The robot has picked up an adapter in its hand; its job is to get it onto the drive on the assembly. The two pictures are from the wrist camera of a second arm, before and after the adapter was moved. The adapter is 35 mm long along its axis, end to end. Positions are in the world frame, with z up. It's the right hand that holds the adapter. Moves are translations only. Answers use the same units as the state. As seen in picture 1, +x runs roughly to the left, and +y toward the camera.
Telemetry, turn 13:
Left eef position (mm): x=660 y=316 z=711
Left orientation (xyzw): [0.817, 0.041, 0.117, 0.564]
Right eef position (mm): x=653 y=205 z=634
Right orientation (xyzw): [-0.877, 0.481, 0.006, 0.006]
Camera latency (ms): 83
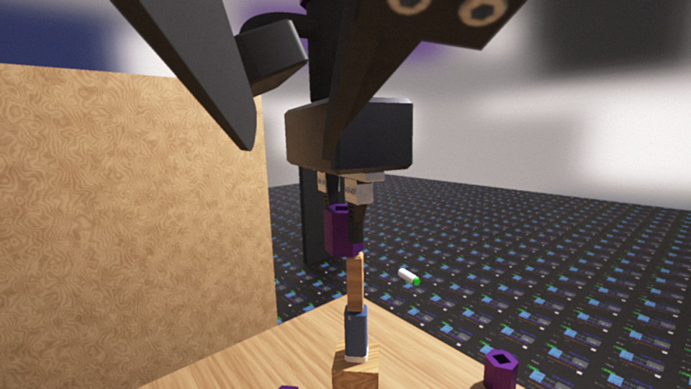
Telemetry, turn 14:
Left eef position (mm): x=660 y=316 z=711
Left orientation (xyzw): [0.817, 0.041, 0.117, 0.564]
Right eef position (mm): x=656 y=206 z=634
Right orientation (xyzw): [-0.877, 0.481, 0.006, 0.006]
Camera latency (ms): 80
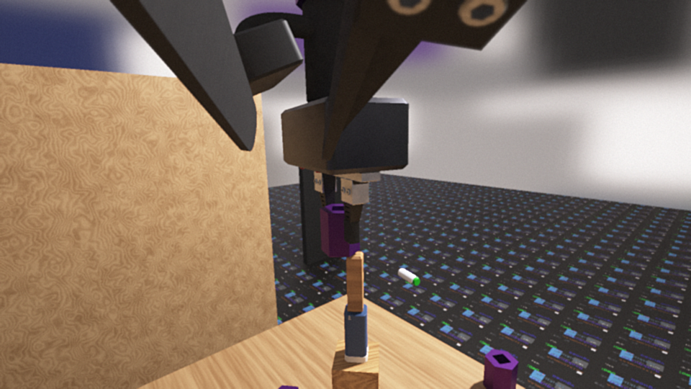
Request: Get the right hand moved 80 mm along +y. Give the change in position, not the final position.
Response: x=0 y=80 z=0
